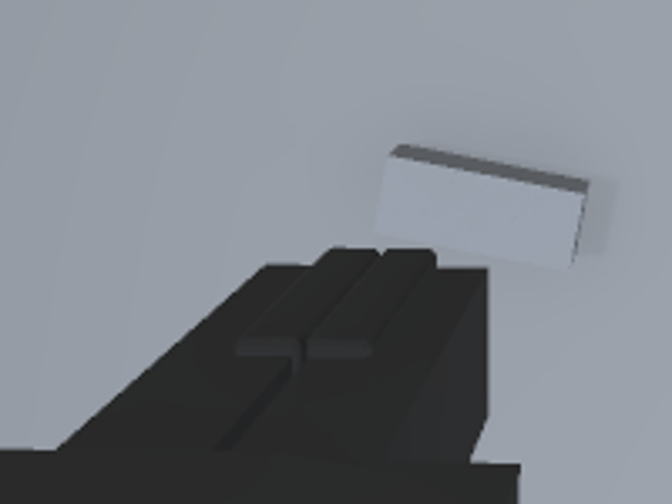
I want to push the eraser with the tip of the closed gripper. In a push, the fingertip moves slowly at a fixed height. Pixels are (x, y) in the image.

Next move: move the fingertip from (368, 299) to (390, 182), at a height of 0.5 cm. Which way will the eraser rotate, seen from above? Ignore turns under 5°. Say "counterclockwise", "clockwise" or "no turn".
clockwise
